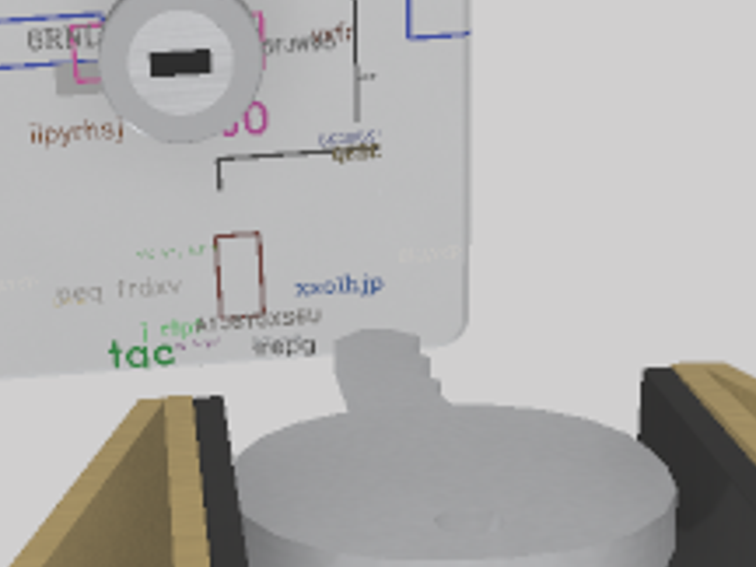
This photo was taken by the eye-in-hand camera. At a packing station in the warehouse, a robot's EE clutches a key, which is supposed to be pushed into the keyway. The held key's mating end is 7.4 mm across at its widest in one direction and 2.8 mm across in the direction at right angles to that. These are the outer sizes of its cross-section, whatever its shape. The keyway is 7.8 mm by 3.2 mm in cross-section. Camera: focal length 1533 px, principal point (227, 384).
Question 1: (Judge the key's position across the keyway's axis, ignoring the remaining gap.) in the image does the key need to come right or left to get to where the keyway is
left
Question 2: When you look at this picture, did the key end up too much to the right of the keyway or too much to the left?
right
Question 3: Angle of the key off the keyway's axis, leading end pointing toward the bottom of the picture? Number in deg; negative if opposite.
8
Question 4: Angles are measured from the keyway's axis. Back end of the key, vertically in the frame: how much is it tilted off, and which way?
8°, up
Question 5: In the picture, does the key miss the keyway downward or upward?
It misses downward in the picture.
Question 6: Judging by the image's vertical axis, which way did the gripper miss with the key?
Down
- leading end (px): (373, 344)
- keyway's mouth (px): (180, 63)
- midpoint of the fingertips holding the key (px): (431, 469)
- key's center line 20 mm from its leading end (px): (408, 418)
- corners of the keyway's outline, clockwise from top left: (148, 52), (210, 48), (212, 73), (150, 77)
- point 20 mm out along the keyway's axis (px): (183, 103)
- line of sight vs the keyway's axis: 13°
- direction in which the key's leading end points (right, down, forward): [-0.03, -0.29, 0.96]
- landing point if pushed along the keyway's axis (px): (299, 113)
